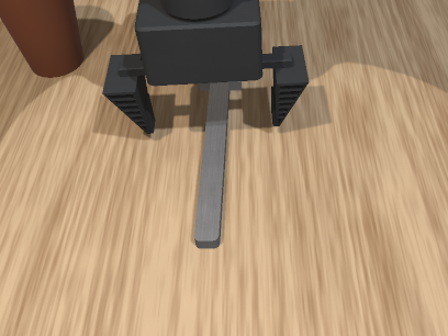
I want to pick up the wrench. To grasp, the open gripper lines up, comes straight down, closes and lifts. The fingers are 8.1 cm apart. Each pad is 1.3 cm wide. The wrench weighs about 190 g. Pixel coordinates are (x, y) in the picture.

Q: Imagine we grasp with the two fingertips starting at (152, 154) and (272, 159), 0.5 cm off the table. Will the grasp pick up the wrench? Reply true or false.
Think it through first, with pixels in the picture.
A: Way in: clear.
The fingers overlap it by 0.3 cm from their tips.
Width at the pads: 1.4 cm
Once gripped, the pads press on it head-on.
Weight: about 190 g
Center of mass: (216, 128), 2.7 cm horizontally from the middle of where it's gripped
The pads can hold that.
Answer: true
